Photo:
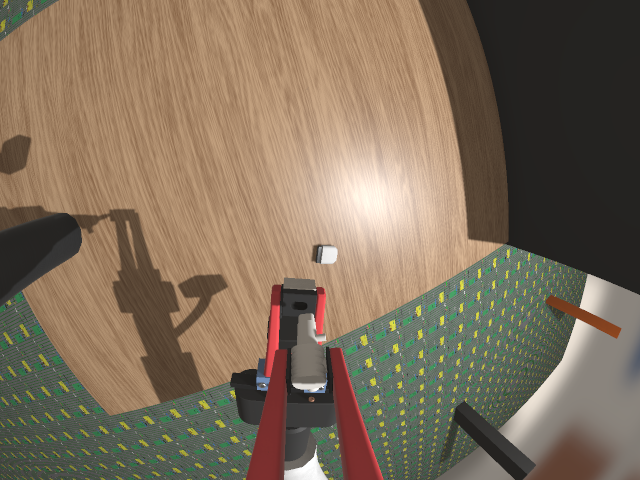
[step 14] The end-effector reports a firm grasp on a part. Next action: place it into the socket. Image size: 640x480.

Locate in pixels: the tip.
(306, 316)
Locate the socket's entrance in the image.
(299, 306)
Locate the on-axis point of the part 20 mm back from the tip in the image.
(307, 344)
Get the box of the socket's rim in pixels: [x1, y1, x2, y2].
[290, 301, 307, 310]
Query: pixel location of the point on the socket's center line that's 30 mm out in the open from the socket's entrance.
(300, 336)
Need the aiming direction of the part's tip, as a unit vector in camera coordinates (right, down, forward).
[-0.05, -0.52, 0.85]
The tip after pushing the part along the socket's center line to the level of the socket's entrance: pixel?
(305, 305)
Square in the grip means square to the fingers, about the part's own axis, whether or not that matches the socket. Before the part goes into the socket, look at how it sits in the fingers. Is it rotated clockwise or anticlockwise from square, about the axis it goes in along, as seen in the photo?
It's rotated anticlockwise from square.
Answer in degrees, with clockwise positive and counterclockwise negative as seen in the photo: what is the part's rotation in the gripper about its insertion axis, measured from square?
-6.9°
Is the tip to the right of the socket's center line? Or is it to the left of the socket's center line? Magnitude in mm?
Right, 3.7 mm
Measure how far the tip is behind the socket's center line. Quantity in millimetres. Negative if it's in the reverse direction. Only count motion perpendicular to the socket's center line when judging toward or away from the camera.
0.1
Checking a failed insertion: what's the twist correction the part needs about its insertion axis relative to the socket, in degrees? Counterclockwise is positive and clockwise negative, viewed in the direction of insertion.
-13.6°
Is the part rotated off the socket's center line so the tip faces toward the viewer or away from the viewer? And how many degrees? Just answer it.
Toward, 14.4°
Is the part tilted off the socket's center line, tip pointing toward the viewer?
Yes
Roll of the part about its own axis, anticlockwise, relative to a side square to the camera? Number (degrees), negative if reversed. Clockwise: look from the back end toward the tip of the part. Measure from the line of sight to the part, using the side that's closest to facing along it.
6.8
